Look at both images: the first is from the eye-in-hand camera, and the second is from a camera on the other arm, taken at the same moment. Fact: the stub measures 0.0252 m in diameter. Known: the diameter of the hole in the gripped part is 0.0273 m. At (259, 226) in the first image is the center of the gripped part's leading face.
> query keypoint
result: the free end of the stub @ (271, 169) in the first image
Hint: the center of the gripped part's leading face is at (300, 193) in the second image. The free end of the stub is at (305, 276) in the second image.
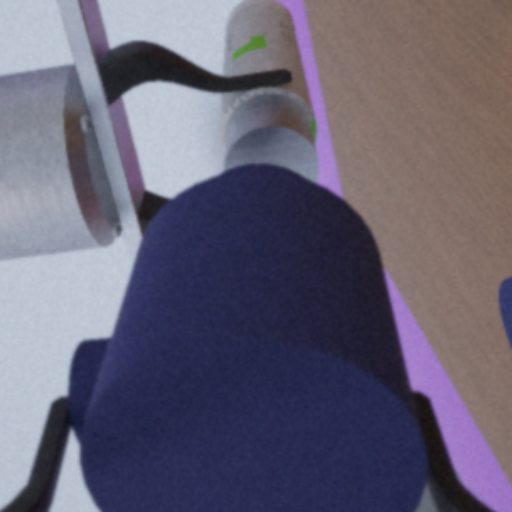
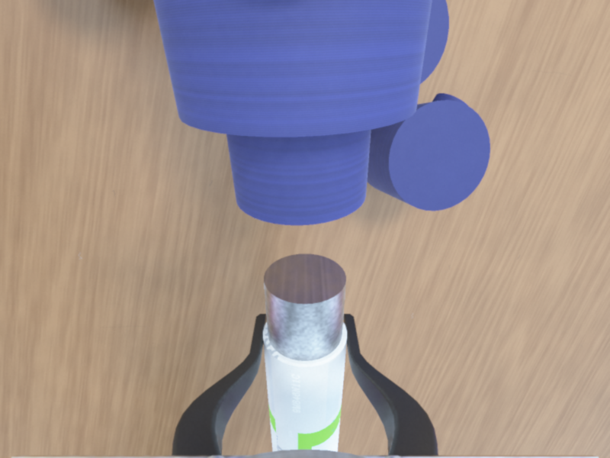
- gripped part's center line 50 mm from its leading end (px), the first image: (253, 378)
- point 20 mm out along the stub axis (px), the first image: (274, 208)
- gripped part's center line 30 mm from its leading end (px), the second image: (296, 61)
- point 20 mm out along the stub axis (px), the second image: (305, 217)
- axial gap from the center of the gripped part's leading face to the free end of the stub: 28.7 mm
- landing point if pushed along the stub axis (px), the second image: (301, 283)
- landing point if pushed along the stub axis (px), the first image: (256, 168)
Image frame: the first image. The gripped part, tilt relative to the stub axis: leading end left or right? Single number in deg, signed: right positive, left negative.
2
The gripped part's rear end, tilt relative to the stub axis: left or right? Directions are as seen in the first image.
left
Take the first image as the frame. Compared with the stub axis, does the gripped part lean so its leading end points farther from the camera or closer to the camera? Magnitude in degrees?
farther, 1 degree
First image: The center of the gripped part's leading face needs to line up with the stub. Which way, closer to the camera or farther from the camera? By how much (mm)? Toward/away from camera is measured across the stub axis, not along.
farther, 0.7 mm
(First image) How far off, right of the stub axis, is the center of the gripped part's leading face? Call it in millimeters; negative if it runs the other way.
-3.8
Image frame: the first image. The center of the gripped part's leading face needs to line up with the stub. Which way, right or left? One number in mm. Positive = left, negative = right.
-3.8
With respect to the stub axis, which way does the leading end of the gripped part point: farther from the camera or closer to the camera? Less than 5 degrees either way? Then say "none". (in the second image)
none
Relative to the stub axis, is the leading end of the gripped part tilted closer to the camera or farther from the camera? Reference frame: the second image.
farther
